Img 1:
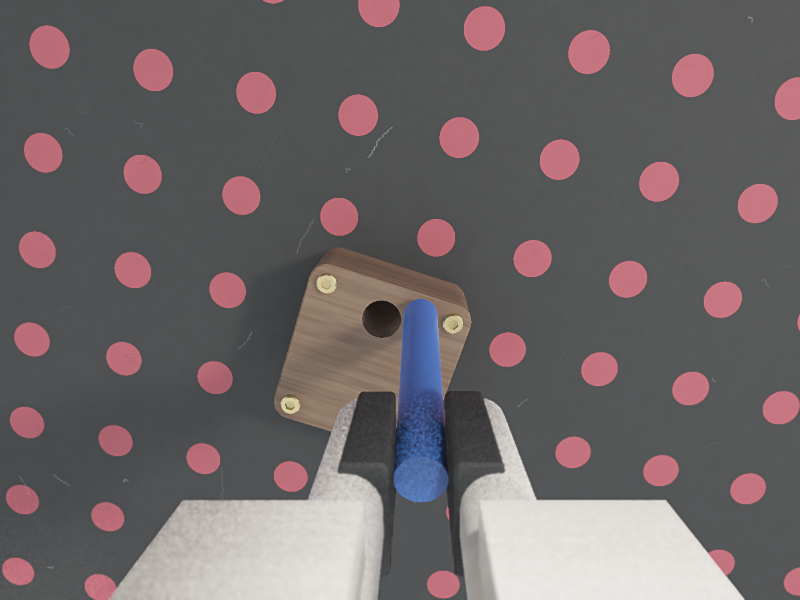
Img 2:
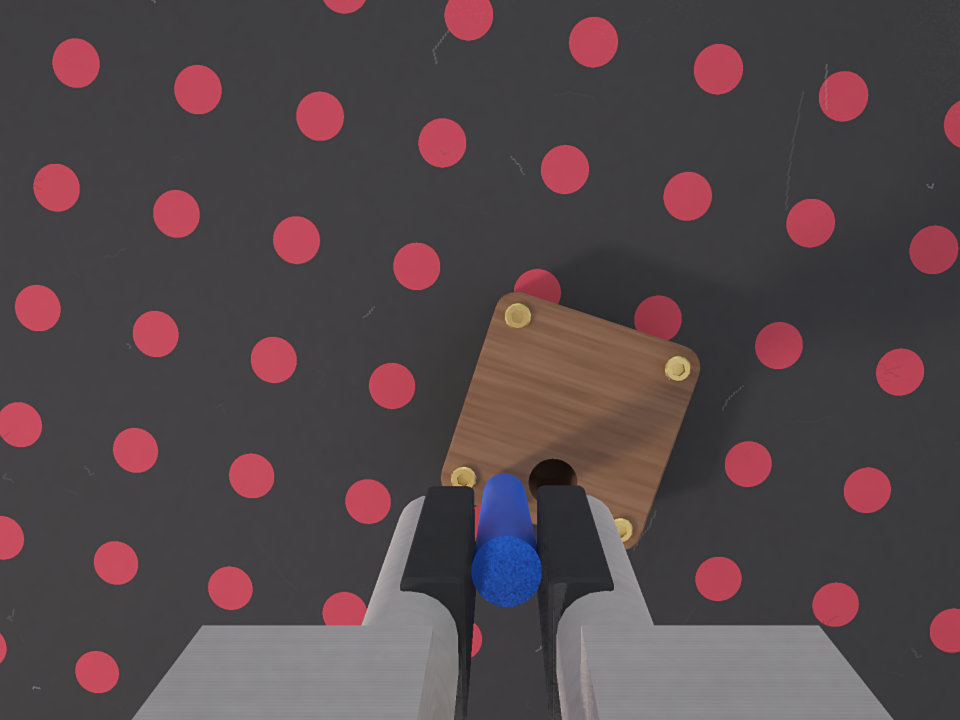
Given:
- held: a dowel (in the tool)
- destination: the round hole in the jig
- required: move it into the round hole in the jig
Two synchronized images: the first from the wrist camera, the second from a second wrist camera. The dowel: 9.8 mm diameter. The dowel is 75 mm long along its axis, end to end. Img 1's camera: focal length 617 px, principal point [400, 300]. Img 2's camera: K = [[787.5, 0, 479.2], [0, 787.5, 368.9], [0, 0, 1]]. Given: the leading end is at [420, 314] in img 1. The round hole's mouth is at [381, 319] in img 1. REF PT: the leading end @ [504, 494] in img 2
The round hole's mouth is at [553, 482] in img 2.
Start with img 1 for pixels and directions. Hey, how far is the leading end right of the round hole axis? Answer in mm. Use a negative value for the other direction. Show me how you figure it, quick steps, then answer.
Leading end at [420, 314], round hole at [381, 319]
Gap along the axis ≈ 2.5 mm
Pushed straight in, it lands at [420, 312]
Its miss has a component of 38.0 px right
Scale that way ≈ 3.38 px/mm
Offset = 38.0 / 3.38 = 11.2 mm
Answer: 11.2
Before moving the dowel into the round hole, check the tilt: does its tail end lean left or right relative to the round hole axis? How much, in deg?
1° right
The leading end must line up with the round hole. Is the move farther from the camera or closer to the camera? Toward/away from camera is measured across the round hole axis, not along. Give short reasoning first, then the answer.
Img 1: leading end at [420, 314], round hole at [381, 319]
Img 2: leading end at [504, 494], round hole at [553, 482]
Let g be the gap along the axis, d the offset away from img 1's camera, and s the offset to the right in img 1
s ≈ 11.2 mm
In img 1 it looks -3.6 mm out along the axis: 0.29 g + 0.95 d - 0.1 s = -3.6
In img 2 it looks -0.2 mm out along the axis: 0.25 g - 0.91 d - 0.34 s = -0.2
Solving: g = 2.3 mm, d = -3.3 mm
Answer: Farther
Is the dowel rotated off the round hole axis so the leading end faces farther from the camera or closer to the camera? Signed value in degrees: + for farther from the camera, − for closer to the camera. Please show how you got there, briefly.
If it were straight, the dowel would be seen about 16° from end-on
It's seen about 23° from end-on
Its tail end leans 23 - 16 = 7° farther from the camera, so its leading end points closer to the camera
Answer: -7
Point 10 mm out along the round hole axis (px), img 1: [379, 329]
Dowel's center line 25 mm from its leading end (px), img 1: [420, 353]
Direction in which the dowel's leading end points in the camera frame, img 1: [0.03, -0.37, 0.93]
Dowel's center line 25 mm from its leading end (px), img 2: [504, 511]
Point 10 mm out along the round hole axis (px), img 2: [555, 493]
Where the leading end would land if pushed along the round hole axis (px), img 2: [504, 491]
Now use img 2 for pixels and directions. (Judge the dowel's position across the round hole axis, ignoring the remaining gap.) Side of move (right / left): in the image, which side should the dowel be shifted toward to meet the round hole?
Right
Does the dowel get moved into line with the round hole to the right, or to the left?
right
